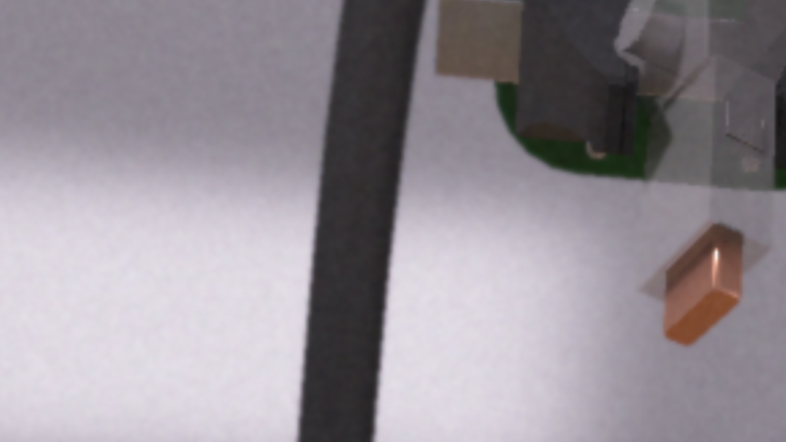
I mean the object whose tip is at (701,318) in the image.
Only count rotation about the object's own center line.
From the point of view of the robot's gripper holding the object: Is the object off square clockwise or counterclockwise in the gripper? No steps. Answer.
Counterclockwise
